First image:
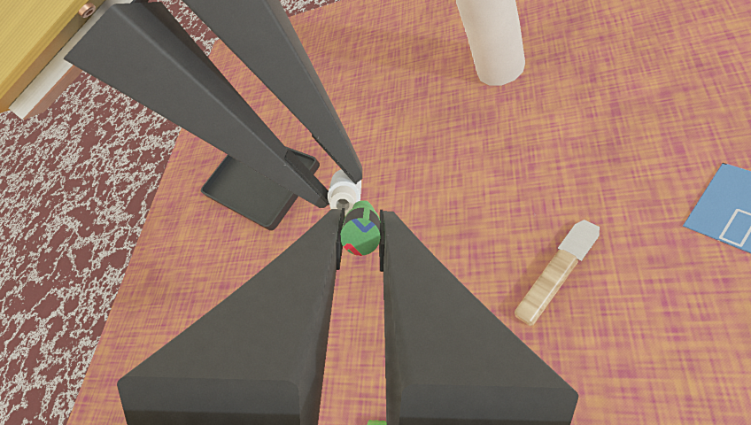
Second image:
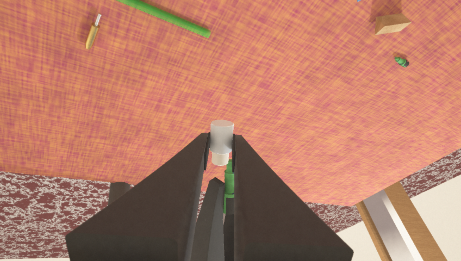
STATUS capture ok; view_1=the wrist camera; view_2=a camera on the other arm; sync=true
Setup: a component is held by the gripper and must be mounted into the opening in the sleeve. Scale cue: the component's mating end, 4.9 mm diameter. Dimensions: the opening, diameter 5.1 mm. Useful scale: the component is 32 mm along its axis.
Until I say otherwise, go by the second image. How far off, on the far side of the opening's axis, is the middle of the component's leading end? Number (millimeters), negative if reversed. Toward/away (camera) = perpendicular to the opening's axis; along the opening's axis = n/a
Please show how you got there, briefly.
The second image: tip at [230, 160], opening at [220, 162]
The first image: tip at [364, 206], opening at [342, 204]
Let g be the gap along the axis, d the offset away from the second image's camera, and s the offset to the right in the second image
s ≈ 6.1 mm
In the second image it looks -1.4 mm out along the axis: 0.9 g - 0.43 d + 0.01 s = -1.4
In the first image it looks -0.7 mm out along the axis: 0.39 g + 0.6 d - 0.7 s = -0.7
Solving: g = 0.9 mm, d = 5.3 mm
Answer: 5.3

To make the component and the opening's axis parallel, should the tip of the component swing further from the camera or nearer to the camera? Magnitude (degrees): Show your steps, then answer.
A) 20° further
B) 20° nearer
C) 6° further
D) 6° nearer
Tip at [230, 160]
30 mm back along its center line: [230, 206]
If it were straight, that would be at [227, 203]
The difference has a component of 2.8 px nearer to the camera
At about 0.92 px/mm, that's 2.8 / 0.92 = 3.0 mm
Its rear end leans asin(3.0 / 30) = 6° that way, so its tip points further from the camera
Answer: D

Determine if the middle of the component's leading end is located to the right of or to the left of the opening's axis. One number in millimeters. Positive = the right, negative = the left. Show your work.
Tip at [230, 160], opening at [220, 162]
Gap along the axis ≈ 1.0 mm
Pushed straight in, it lands at [230, 159]
Its miss has a component of 10.3 px to the right
Scale that way ≈ 1.69 px/mm
Offset = 10.3 / 1.69 = 6.1 mm
Answer: 6.1

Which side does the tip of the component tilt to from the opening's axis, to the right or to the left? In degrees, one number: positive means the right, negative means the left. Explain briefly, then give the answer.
Tip at [230, 160]
30 mm back along its center line: [230, 206]
If it were straight, that would be at [227, 203]
The difference has a component of 2.7 px to the right
At about 1.58 px/mm, that's 2.7 / 1.58 = 1.7 mm
Its rear end leans asin(1.7 / 30) = 3° that way, so its tip points to the left
Answer: -3
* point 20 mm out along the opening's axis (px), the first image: [338, 228]
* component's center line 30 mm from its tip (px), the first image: [360, 234]
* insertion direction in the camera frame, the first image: [-0.01, -0.40, 0.91]
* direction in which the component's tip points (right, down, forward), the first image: [0.02, -0.30, 0.96]
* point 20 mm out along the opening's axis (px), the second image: [218, 192]
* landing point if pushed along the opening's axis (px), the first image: [364, 205]
